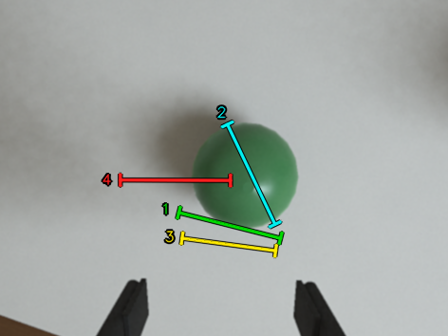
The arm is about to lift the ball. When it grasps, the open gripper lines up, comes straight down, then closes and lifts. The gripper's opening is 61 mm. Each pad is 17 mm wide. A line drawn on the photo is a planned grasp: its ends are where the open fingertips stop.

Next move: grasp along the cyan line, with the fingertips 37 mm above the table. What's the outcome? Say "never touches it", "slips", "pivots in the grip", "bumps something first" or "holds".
holds
